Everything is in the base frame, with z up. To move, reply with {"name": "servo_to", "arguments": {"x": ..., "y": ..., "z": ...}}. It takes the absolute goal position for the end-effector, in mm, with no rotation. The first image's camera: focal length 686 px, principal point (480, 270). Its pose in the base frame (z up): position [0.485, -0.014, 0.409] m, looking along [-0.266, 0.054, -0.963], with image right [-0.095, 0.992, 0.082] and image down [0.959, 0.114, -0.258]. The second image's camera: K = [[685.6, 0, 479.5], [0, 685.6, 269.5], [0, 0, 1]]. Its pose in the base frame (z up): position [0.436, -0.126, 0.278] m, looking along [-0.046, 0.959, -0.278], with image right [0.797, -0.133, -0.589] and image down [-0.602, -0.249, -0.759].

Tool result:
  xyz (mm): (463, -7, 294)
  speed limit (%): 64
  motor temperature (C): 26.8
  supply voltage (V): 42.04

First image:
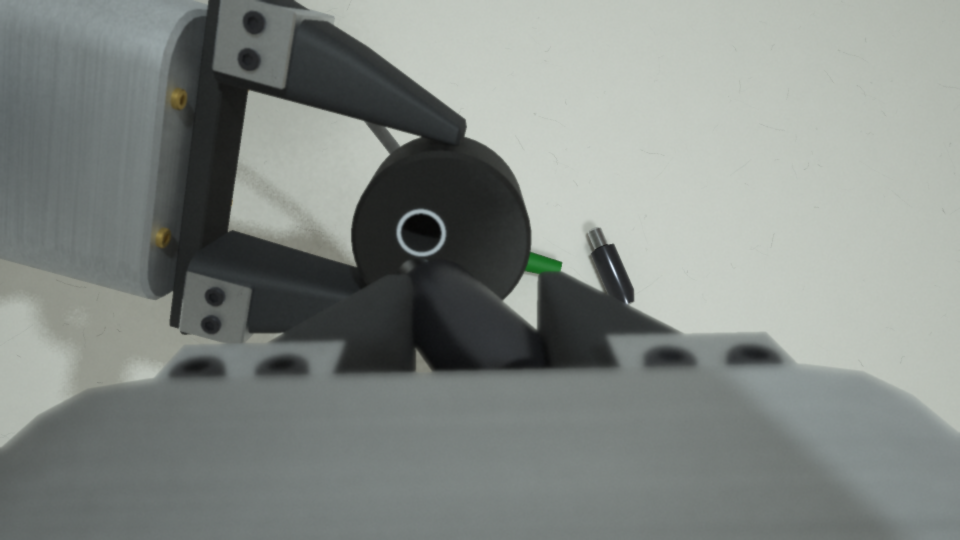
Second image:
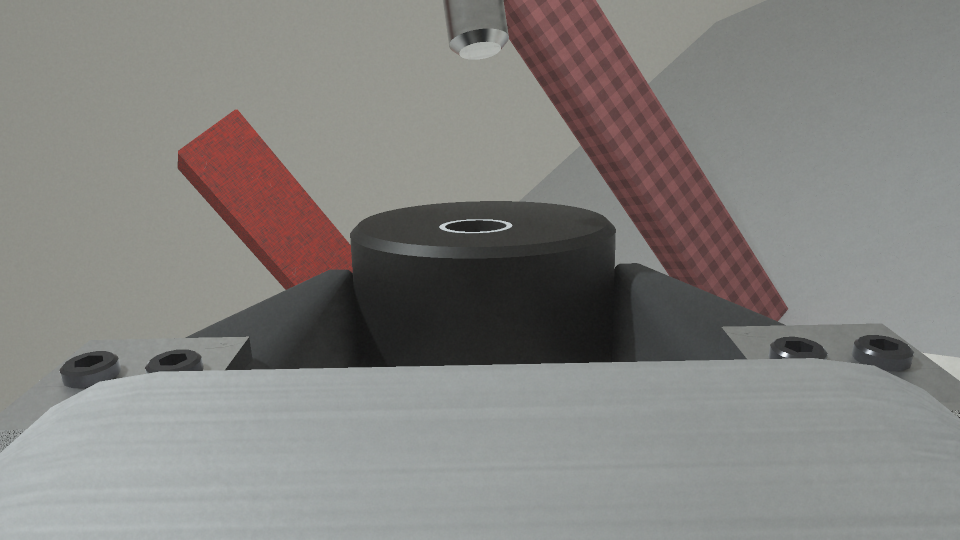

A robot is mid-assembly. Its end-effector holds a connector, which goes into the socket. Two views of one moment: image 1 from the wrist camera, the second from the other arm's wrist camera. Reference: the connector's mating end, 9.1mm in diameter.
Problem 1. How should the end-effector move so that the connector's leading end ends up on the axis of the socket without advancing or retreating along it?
{"name": "servo_to", "arguments": {"x": 462, "y": -8, "z": 295}}
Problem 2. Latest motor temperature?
26.8 C
